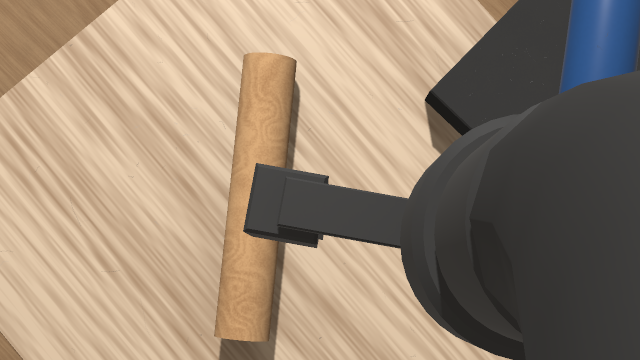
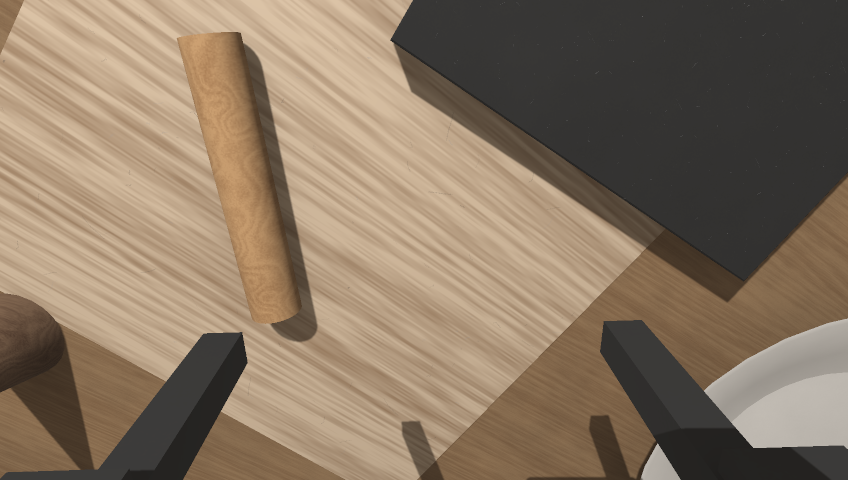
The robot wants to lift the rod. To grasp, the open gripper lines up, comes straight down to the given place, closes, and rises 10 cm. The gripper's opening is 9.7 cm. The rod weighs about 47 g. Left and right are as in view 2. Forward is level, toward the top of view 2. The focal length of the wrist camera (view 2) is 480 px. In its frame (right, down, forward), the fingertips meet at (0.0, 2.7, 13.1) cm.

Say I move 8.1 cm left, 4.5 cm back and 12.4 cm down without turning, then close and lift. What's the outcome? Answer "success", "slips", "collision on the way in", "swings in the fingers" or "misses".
success
